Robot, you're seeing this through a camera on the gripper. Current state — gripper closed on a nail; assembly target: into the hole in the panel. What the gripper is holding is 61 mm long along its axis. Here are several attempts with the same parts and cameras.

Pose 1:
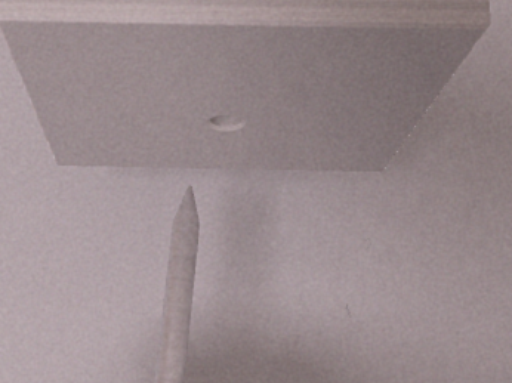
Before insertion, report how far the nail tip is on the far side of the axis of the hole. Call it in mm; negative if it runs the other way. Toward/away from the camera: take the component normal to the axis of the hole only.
4.7

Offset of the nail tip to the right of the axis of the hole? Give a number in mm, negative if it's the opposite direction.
-4.6

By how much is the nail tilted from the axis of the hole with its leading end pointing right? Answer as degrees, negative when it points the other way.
4.3

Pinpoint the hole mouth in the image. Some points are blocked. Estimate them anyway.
(226, 123)

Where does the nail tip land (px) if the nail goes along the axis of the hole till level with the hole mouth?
(190, 137)

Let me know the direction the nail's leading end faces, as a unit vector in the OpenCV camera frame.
[0.10, -0.93, 0.35]

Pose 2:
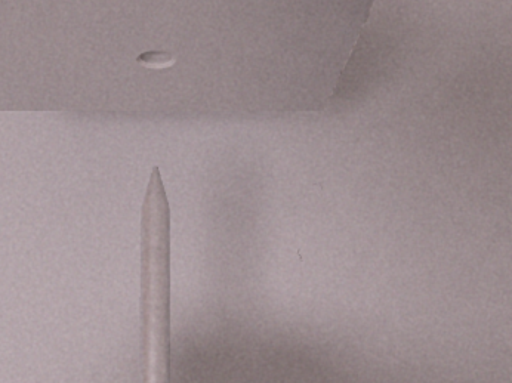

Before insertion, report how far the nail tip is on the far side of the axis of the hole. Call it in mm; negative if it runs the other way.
0.0

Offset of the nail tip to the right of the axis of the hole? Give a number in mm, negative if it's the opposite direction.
0.0

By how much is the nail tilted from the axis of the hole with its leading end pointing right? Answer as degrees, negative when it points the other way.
0.0

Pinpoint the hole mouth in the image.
(156, 60)

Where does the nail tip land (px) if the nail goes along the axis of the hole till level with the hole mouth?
(156, 60)

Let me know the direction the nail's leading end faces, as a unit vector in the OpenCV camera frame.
[0.00, -0.99, 0.17]

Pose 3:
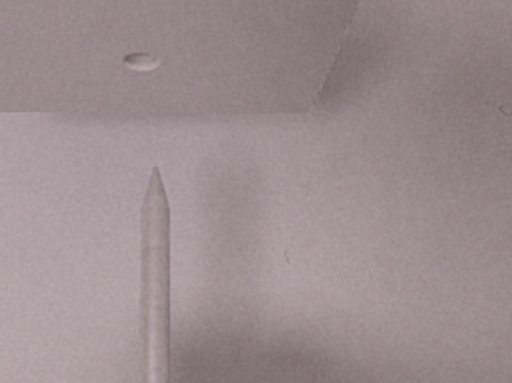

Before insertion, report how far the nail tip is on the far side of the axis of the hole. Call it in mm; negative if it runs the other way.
0.2

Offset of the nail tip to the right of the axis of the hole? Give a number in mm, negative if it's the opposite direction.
1.9

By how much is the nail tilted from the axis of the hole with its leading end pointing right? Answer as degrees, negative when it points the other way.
0.0

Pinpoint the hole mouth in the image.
(140, 62)

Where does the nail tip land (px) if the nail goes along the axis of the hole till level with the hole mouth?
(156, 63)

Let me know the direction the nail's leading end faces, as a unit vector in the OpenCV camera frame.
[0.00, -0.99, 0.17]

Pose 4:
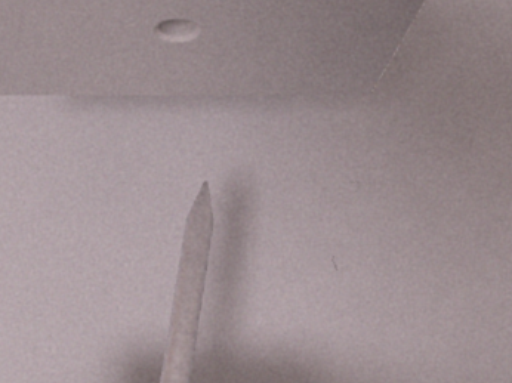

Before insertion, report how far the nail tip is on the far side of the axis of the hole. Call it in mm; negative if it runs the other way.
21.3

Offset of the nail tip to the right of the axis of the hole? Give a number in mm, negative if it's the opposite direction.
3.3

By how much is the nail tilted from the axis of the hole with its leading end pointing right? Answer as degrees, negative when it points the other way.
8.5

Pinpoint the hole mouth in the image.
(177, 30)

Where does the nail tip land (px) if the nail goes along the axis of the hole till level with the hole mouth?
(205, 110)

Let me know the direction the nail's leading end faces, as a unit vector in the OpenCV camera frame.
[0.15, -0.95, 0.29]

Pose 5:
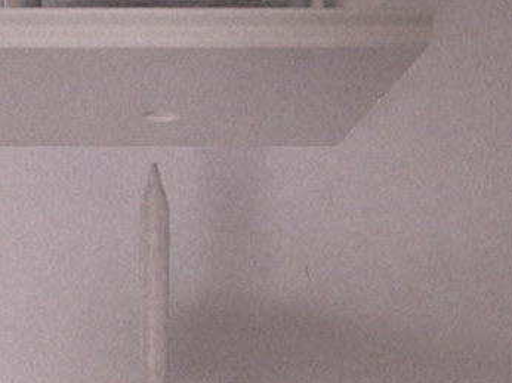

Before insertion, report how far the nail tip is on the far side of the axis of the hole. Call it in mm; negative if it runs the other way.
2.1

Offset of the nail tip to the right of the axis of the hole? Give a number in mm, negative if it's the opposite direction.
-0.9

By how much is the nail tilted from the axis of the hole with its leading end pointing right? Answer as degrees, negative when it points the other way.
0.0

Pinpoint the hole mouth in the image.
(161, 116)

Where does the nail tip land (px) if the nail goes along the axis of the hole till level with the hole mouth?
(154, 120)

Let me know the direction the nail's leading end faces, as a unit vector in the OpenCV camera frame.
[0.00, -0.99, 0.12]

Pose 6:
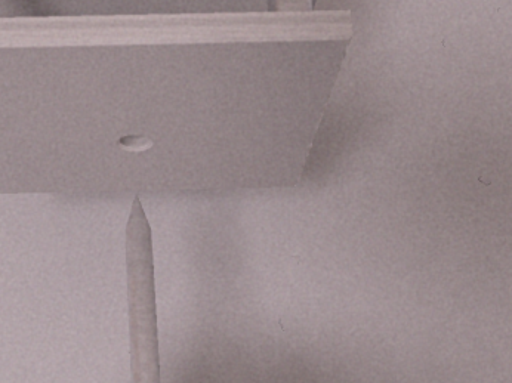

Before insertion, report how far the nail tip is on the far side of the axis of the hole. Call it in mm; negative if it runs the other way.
2.6

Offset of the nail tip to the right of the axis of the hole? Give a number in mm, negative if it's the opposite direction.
0.2

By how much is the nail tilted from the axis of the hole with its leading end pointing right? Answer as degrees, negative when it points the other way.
-1.9

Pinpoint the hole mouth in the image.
(134, 143)

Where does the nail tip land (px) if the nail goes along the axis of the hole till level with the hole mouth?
(135, 151)

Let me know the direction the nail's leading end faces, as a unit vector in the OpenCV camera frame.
[-0.07, -0.90, 0.43]

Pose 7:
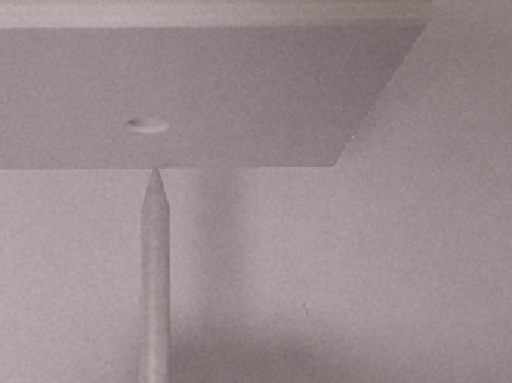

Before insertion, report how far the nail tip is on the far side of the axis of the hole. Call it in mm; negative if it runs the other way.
9.1

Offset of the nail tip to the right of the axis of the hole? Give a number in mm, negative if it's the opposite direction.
1.0

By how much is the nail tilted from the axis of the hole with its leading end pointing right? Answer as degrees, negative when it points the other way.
0.5

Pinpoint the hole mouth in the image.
(146, 125)

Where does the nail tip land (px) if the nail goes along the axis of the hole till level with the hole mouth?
(155, 151)

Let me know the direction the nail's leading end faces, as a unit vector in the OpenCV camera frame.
[0.00, -0.99, 0.17]

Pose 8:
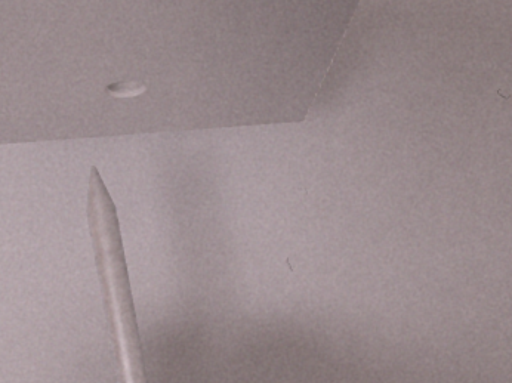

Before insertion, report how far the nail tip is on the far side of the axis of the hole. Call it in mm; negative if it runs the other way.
1.1

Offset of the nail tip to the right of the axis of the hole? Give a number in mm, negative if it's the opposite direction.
-4.4

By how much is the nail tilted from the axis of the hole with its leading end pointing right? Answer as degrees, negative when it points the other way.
-6.4

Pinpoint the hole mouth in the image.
(124, 89)

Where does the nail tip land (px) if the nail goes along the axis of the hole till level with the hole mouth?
(88, 95)

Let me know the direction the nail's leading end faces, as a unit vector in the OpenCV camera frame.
[-0.19, -0.98, 0.08]
